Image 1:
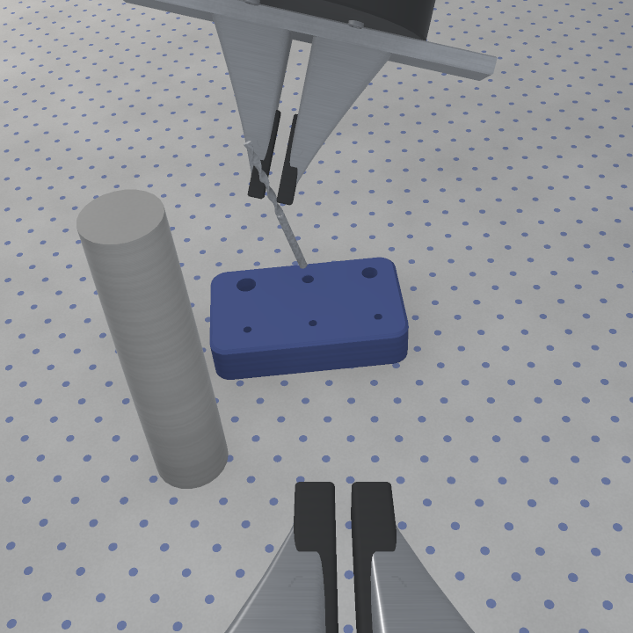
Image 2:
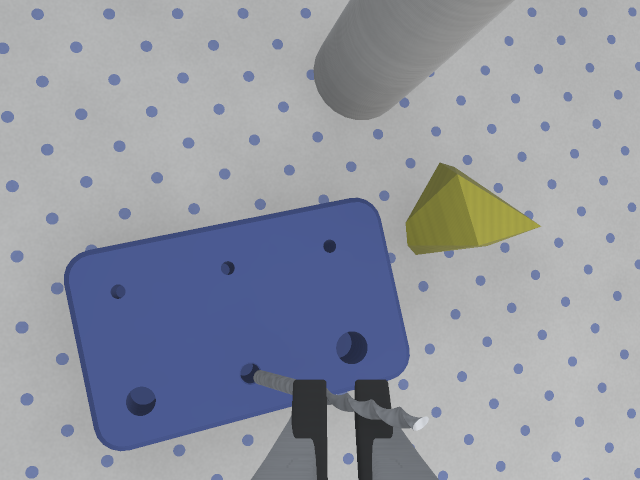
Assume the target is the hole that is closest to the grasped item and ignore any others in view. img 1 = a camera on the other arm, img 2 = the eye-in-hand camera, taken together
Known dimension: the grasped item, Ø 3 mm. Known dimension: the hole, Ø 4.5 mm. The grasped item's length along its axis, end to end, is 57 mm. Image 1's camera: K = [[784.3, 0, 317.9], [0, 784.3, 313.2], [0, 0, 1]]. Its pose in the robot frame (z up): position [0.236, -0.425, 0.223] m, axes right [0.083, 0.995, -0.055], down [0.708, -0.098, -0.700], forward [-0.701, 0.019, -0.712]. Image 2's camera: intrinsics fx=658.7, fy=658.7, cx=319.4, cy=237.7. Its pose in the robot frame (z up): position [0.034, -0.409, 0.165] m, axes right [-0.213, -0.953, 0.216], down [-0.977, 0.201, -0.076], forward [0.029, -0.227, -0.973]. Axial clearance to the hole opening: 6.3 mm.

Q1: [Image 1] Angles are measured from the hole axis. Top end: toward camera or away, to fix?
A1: toward

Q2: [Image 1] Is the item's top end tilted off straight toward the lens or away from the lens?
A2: Away from the lens, 3 degrees.

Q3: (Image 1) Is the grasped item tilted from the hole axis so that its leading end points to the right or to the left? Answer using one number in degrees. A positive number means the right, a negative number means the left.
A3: +15

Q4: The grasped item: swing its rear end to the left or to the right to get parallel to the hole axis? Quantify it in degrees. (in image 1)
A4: right, 15 deg

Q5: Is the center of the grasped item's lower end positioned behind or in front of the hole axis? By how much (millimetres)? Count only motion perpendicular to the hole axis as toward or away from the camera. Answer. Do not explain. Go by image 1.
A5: behind, 0.3 mm

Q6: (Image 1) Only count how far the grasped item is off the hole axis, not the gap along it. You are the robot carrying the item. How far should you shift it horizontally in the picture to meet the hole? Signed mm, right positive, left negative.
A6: +1.2 mm

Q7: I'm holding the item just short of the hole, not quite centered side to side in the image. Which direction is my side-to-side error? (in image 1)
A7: Leftward.

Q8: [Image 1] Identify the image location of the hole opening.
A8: (308, 278)

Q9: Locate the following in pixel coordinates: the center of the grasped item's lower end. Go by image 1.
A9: (303, 266)

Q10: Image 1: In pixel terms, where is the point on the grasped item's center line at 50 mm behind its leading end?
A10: (255, 160)

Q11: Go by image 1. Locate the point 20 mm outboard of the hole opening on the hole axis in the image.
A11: (304, 239)

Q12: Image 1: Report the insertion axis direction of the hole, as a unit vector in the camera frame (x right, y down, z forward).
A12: [0.05, 0.70, 0.71]

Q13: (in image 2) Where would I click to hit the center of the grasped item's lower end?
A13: (259, 377)

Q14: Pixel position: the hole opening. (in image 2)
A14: (250, 373)

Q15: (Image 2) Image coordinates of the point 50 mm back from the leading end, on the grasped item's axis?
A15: (390, 414)

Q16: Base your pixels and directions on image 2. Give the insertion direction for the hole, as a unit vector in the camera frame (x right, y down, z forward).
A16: [-0.22, 0.08, 0.97]

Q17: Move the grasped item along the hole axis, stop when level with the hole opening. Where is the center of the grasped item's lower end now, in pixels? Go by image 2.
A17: (255, 373)

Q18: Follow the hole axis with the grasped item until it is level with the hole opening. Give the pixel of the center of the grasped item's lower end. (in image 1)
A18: (304, 278)
